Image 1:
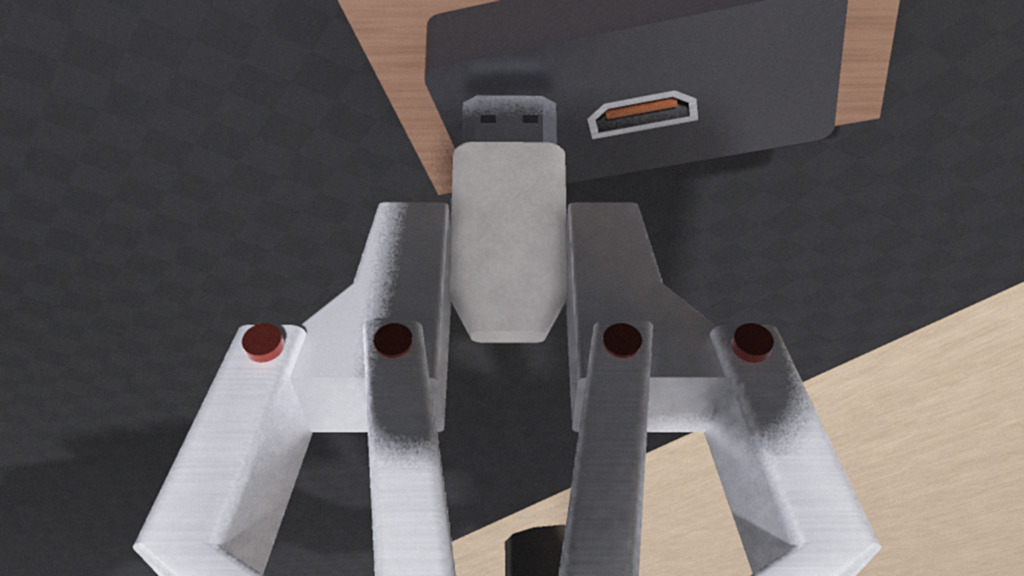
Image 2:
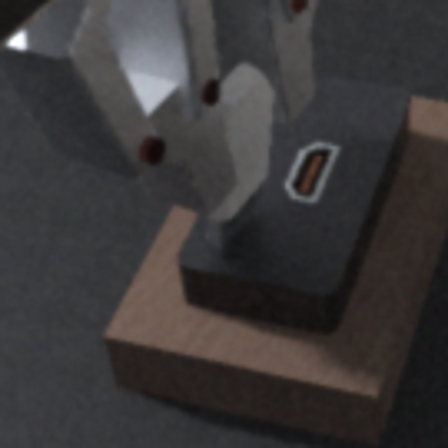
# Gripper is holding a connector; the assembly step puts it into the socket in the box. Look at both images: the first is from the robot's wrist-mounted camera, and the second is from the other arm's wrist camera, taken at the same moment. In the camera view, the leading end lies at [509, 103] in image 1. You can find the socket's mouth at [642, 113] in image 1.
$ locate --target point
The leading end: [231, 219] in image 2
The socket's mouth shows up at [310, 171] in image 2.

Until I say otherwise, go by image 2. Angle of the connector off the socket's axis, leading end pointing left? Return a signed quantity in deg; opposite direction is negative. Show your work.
Leading end at [231, 219]
30 mm back along its center line: [235, 113]
If it were straight, that would be at [215, 100]
The difference has a component of 19.2 px right
At about 5.75 px/mm, that's 19.2 / 5.75 = 3.3 mm
Its tail end leans asin(3.3 / 30) = 6° that way, so its leading end points left
Final answer: 6
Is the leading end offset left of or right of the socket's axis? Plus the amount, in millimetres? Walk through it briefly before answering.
Leading end at [231, 219], socket at [310, 171]
Gap along the axis ≈ 2.3 mm
Pushed straight in, it lands at [232, 228]
Its miss has a component of 83.3 px left
Scale that way ≈ 5.07 px/mm
Offset = 83.3 / 5.07 = 16.4 mm
Final answer: Left, 16.4 mm
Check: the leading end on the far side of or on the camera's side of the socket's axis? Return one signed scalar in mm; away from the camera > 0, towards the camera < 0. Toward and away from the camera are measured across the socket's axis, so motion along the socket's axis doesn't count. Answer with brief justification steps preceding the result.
Image 2: leading end at [231, 219], socket at [310, 171]
Image 1: leading end at [509, 103], socket at [642, 113]
Let g be the gap along the axis, d the offset away from image 2's camera, and s the offset to the right in image 2
s ≈ -16.4 mm
In image 2 it looks -8.4 mm out along the axis: 0.73 g + 0.69 d + 0.03 s = -8.4
In image 1 it looks -4.8 mm out along the axis: 0.74 g - 0.27 d + 0.62 s = -4.8
Solving: g = 2.2 mm, d = -13.8 mm
Final answer: -13.8
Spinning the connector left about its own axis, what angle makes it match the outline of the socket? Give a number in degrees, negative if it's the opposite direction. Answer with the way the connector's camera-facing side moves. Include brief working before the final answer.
Across its leading end, its midline runs from [221, 214] to [240, 225]
Matched to the socket, that would run from [220, 216] to [242, 223]
So it's rolled about 14° left
Final answer: -14
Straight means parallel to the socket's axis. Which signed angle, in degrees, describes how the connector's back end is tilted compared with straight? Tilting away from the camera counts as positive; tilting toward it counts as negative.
-7°
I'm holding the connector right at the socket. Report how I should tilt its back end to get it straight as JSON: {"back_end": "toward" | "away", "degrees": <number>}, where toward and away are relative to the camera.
{"back_end": "away", "degrees": 7}
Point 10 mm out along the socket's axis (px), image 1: [648, 162]
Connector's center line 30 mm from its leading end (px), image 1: [508, 286]
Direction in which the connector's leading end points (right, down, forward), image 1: [0.00, -0.92, 0.39]
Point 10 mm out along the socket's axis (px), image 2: [308, 134]
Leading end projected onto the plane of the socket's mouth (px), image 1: [509, 92]
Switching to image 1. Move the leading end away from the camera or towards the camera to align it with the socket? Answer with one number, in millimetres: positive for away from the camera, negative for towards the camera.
7.7
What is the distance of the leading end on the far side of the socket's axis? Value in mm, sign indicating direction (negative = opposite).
-7.7
